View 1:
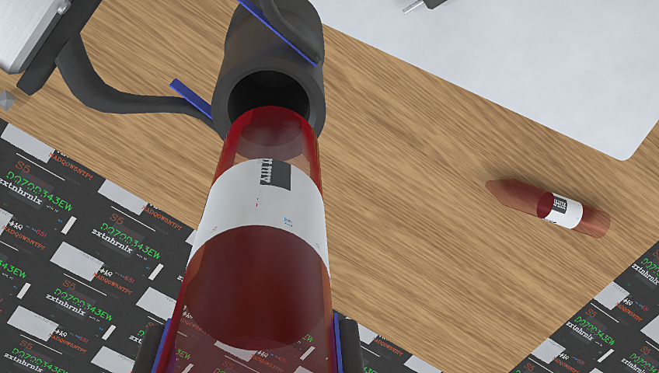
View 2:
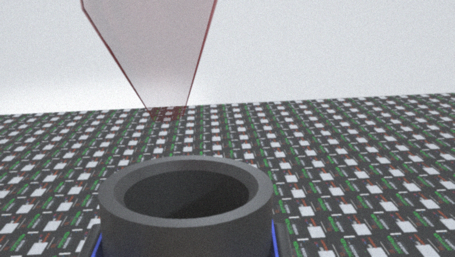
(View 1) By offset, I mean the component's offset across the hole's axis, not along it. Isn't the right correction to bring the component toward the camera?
No
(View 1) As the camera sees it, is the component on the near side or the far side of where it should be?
the near side
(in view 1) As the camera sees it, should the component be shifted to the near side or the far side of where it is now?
the far side
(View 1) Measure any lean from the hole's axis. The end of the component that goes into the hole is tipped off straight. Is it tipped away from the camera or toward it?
away
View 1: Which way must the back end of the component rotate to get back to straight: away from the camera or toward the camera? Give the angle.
Away from the camera, 6°
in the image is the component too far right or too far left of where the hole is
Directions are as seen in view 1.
too far right
